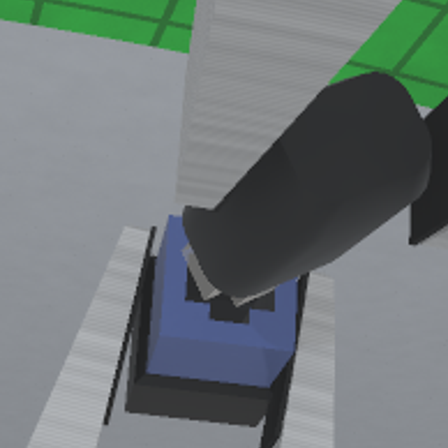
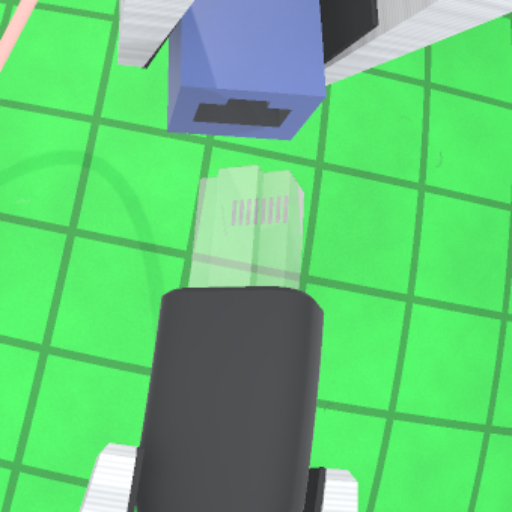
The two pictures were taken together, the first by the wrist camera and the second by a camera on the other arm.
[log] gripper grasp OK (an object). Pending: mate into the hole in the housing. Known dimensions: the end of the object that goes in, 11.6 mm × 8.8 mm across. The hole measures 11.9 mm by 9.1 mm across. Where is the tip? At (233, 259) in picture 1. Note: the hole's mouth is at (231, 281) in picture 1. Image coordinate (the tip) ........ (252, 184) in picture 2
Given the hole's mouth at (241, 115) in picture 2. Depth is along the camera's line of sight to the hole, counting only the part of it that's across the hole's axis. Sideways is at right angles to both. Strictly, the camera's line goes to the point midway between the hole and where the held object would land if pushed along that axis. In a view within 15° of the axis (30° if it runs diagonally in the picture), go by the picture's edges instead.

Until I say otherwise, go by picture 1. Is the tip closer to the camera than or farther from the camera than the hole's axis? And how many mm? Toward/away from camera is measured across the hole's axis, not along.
Closer, 1.3 mm
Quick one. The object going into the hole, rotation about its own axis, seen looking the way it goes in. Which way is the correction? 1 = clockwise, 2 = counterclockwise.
1
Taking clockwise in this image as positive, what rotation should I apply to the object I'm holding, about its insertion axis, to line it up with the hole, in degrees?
+31°
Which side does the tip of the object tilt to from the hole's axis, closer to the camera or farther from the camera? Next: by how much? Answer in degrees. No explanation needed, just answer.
Farther, 6 degrees
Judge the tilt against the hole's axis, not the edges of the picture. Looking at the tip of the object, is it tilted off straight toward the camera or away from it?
Away
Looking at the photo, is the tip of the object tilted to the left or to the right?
To the left.
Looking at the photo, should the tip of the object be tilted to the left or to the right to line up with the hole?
To the right.
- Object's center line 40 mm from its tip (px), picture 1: (341, 150)
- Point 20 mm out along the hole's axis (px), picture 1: (261, 216)
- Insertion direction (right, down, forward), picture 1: [0.03, 0.29, 0.96]
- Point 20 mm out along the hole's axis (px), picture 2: (238, 271)
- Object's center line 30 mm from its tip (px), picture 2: (228, 430)
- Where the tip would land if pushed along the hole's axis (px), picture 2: (252, 114)
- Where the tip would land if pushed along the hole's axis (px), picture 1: (221, 286)
